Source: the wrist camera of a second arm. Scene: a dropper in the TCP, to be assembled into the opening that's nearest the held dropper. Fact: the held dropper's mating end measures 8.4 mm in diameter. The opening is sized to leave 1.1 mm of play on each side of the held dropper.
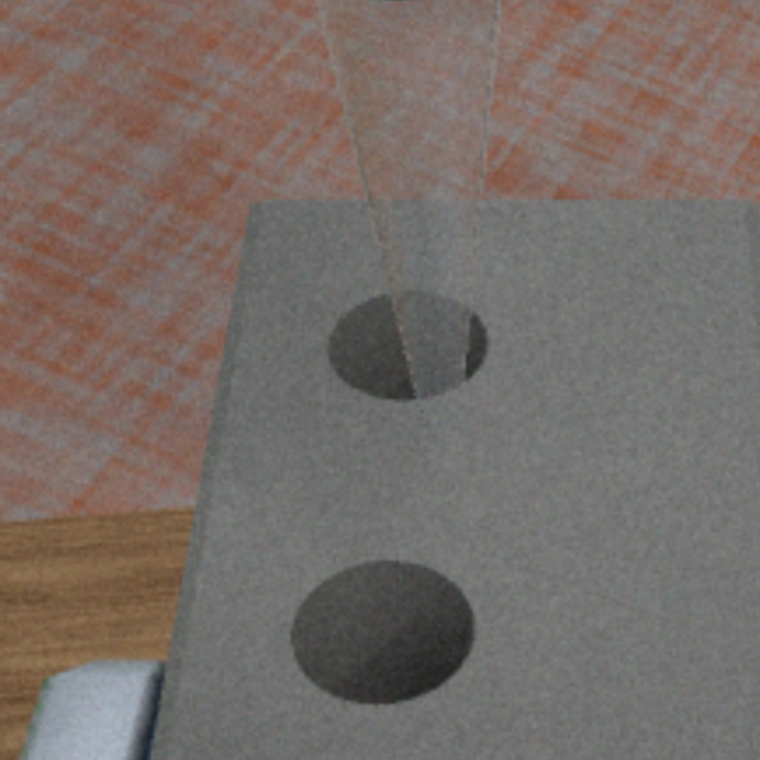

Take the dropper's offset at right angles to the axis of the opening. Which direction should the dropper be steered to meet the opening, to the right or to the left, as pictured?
It should be steered to the left.
